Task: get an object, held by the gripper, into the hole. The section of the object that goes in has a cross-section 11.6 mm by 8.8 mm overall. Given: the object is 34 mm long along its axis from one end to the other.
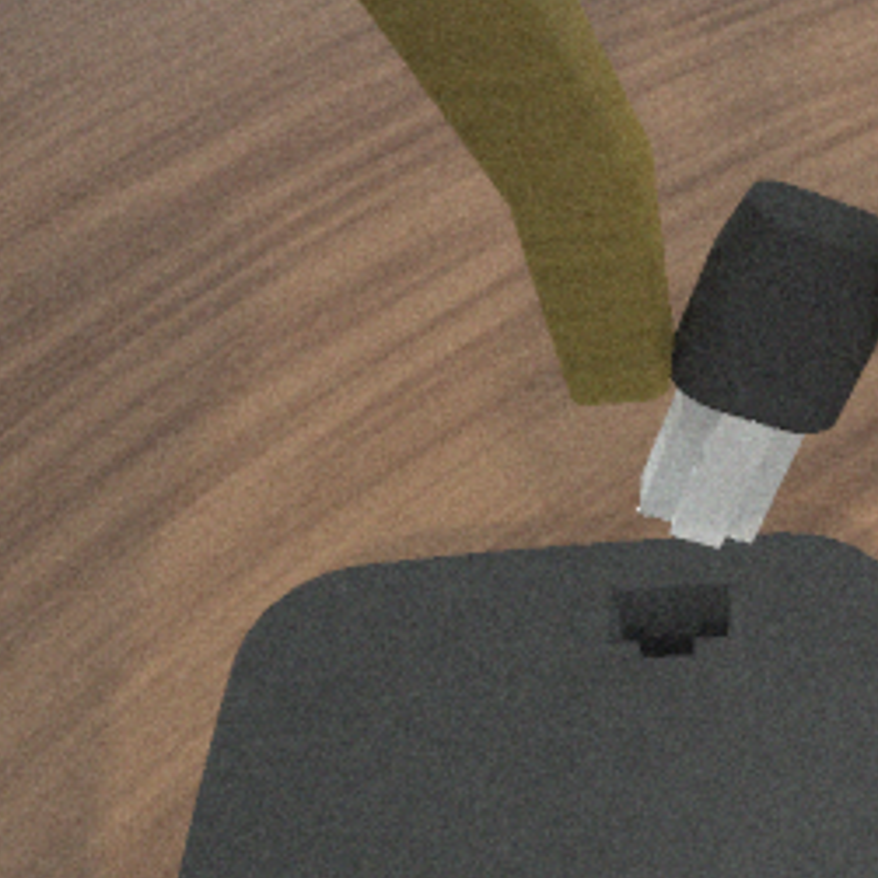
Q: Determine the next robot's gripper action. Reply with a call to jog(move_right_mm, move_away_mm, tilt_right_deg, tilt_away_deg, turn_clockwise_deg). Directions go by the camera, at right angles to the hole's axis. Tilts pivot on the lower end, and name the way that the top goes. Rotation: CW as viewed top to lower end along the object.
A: jog(-4.3, -5.1, -25, -5, 0)
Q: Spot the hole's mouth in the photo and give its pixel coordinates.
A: (668, 612)
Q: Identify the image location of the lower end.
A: (695, 510)
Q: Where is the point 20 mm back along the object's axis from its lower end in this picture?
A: (770, 345)
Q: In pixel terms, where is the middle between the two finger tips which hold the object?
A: (785, 356)
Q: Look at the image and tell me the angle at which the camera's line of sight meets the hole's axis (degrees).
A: 42
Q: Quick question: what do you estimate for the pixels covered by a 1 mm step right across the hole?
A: 9.9
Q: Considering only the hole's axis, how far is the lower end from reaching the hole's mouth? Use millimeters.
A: 9 mm
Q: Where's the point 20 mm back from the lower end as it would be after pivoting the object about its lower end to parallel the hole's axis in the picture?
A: (675, 351)
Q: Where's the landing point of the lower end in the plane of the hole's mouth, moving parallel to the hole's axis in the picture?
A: (704, 570)
